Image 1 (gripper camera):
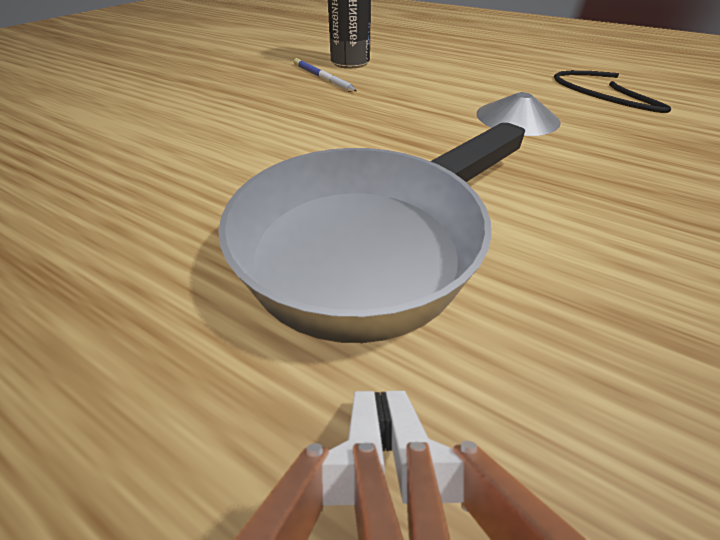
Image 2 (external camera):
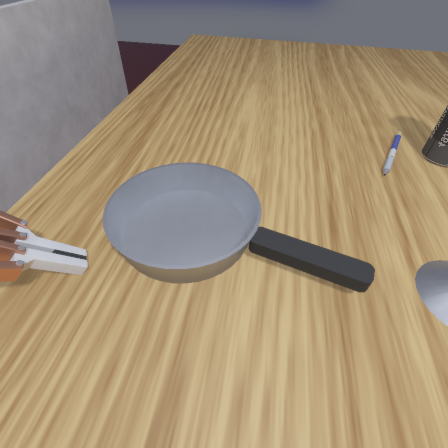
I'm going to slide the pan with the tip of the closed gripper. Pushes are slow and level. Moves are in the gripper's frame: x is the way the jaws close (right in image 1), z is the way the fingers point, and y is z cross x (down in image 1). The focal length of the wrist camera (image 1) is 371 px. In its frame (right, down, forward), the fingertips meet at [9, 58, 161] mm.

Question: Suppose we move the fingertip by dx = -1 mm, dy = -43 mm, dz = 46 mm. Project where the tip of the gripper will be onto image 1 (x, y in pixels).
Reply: [371, 294]

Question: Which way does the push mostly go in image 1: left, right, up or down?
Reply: up

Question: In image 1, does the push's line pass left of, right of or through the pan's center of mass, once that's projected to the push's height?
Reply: Through it

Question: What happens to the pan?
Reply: It slides along with almost no turn.

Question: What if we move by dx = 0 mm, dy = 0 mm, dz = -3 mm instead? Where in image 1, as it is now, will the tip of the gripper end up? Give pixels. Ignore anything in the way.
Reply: [380, 407]
